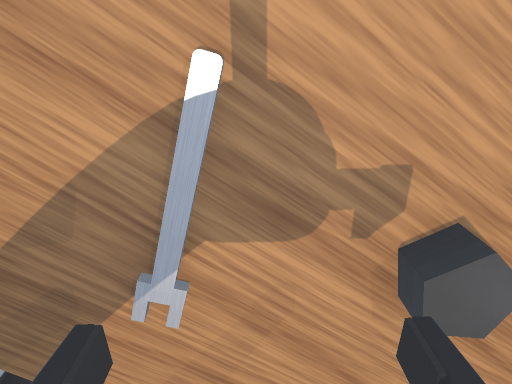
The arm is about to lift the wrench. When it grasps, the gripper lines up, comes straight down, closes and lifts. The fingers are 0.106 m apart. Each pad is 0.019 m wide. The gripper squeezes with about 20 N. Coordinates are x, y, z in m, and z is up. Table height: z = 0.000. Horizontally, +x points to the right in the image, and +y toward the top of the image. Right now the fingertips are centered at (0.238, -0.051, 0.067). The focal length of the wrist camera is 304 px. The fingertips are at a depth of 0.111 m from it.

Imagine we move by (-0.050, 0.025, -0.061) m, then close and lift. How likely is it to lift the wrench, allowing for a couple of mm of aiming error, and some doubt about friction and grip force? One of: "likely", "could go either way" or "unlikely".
could go either way
